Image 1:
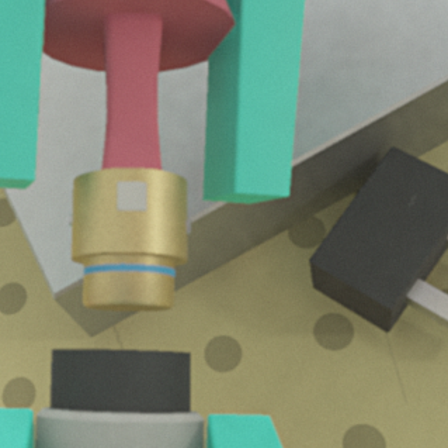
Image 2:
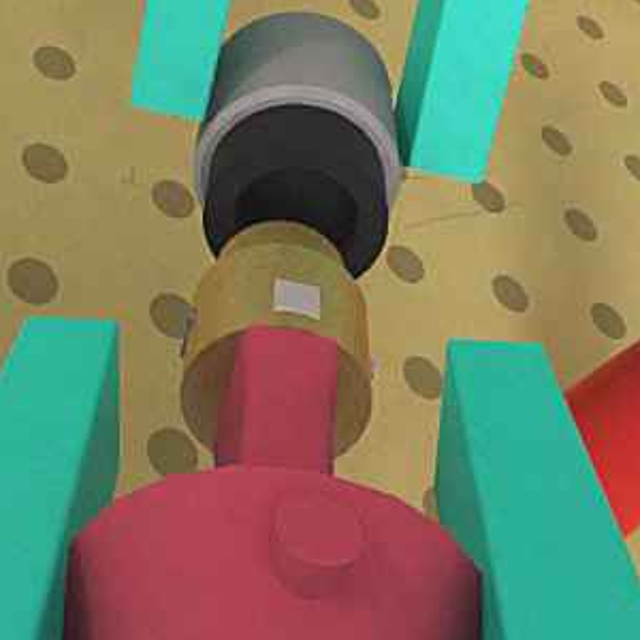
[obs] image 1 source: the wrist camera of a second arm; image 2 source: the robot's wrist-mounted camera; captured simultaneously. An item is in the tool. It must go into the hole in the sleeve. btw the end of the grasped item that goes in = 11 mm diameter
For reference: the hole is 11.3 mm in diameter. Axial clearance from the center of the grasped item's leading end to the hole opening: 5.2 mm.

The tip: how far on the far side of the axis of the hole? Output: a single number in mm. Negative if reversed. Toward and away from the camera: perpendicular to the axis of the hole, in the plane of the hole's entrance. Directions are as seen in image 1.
2

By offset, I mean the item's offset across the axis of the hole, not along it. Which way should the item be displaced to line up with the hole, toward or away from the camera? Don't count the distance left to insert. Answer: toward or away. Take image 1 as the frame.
toward

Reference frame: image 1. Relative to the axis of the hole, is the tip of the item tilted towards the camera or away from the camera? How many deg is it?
towards, 1 degree
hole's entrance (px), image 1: (120,351)
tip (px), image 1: (128,307)
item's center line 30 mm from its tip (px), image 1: (131,71)
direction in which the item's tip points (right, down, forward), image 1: [-0.02, 0.98, -0.20]
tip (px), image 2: (280,272)
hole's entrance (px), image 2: (295,222)
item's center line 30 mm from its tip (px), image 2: (270,564)
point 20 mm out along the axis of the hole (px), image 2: (292,378)
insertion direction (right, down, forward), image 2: [0.05, -0.43, 0.90]
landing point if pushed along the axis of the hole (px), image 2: (281,236)
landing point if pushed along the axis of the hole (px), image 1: (127,351)

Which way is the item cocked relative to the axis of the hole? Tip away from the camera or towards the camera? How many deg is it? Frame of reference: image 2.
towards, 1 degree

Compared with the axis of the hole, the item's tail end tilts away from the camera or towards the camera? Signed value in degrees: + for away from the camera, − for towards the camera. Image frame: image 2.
1
